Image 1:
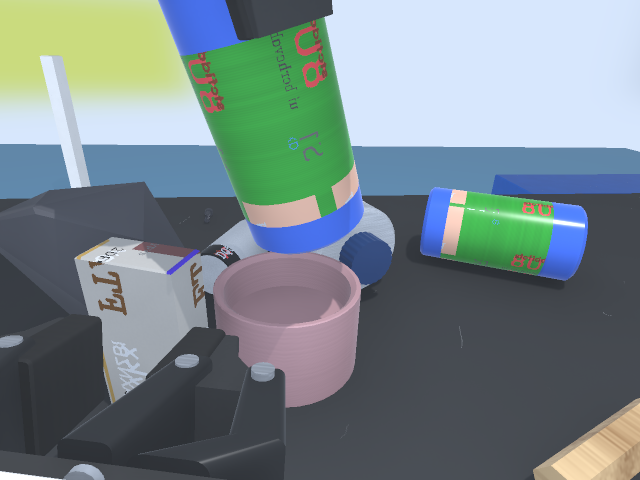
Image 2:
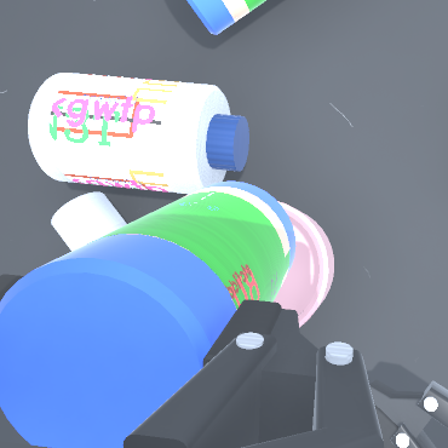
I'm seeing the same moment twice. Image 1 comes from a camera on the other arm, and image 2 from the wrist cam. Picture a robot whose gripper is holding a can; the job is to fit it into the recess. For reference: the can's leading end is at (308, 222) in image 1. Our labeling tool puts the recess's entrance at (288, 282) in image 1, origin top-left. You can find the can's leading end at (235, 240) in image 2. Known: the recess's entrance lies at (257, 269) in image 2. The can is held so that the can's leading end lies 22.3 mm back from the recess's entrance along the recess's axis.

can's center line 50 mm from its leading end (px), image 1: (270, 96)
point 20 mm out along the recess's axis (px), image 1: (287, 236)
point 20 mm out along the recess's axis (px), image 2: (245, 271)
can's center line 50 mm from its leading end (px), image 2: (178, 296)
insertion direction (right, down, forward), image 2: [0.06, 0.11, 0.99]
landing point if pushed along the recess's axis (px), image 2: (250, 241)
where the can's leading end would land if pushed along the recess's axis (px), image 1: (307, 271)

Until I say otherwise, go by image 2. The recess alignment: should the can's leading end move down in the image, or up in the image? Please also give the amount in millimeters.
down, 11.4 mm

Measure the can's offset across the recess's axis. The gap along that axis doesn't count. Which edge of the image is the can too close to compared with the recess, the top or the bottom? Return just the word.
top

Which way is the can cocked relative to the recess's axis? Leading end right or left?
right

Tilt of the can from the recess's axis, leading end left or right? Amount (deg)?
right, 1.6°

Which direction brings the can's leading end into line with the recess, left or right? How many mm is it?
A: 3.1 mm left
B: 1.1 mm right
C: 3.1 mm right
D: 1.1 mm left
C

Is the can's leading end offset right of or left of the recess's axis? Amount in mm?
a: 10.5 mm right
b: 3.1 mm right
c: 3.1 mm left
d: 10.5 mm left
c

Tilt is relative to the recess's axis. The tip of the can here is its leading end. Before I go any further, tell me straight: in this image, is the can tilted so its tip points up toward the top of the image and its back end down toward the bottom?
Yes

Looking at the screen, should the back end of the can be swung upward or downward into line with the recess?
upward

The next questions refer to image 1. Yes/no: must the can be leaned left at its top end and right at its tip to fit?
no

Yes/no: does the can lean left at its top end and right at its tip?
yes
